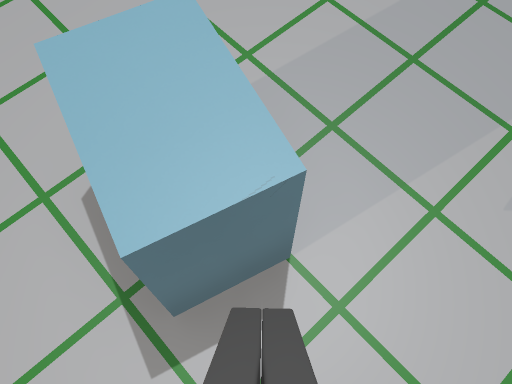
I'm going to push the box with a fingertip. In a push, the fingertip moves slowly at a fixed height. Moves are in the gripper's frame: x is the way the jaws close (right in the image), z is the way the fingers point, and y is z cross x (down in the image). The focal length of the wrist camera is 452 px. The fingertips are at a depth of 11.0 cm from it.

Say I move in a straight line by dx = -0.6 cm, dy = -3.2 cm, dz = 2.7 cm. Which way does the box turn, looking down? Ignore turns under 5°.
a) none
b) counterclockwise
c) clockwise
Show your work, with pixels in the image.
The push goes from (261, 339) to (242, 186).
In the image, it goes mostly up.
The center of mass is at (180, 166). Projected to the push's height, it's at (169, 131).
The push's line passes right of the center of mass.
Pushing up, right of the center of mass, turns it counterclockwise.
Answer: b

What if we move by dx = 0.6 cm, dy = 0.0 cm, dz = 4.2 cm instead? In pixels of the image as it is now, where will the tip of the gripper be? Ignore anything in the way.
(281, 270)

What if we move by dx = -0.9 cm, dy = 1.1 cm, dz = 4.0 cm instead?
(236, 303)

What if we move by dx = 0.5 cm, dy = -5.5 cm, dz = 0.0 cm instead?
(287, 111)

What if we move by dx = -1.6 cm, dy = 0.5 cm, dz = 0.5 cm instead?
(197, 344)

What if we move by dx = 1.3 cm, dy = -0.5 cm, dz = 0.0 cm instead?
(317, 322)

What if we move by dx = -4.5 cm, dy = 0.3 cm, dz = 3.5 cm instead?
(121, 283)

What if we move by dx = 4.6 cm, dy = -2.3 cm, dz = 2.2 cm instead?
(430, 224)
